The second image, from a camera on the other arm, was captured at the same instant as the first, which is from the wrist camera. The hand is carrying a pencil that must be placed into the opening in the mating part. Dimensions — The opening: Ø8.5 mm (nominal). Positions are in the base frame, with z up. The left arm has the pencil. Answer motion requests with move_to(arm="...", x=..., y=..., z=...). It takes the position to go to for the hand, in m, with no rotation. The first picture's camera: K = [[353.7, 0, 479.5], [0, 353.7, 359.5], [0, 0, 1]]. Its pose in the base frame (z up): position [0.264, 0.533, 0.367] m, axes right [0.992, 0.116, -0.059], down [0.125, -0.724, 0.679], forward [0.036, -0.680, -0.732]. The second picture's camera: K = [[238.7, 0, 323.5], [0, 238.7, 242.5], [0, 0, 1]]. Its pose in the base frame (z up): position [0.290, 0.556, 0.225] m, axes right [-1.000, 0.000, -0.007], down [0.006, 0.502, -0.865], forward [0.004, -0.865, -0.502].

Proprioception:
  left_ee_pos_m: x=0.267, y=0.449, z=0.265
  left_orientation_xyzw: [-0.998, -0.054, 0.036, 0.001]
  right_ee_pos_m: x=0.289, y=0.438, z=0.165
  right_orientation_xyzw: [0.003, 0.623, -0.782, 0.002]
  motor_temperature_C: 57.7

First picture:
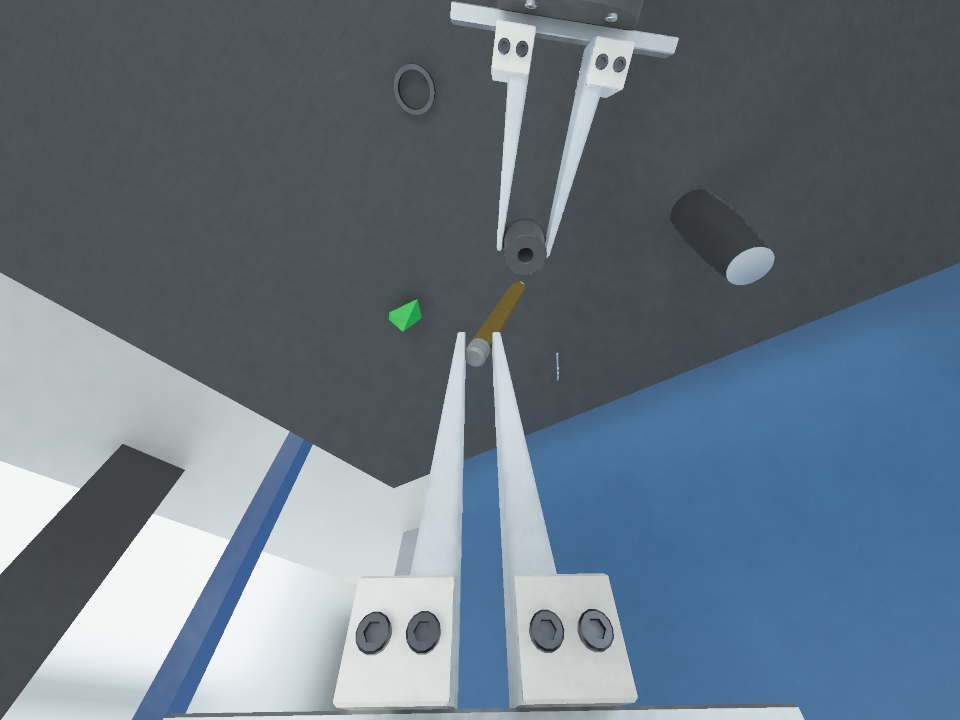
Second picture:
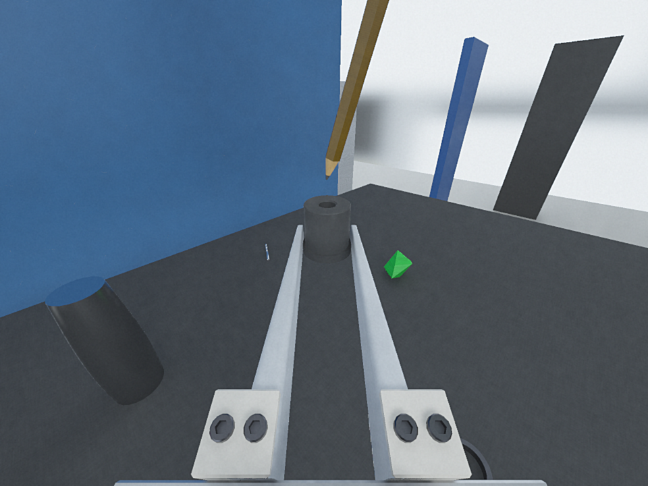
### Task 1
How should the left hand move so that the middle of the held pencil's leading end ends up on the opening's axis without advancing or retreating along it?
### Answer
move_to(arm="left", x=0.267, y=0.461, z=0.264)
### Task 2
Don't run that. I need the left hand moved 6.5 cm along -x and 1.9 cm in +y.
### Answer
move_to(arm="left", x=0.202, y=0.468, z=0.265)
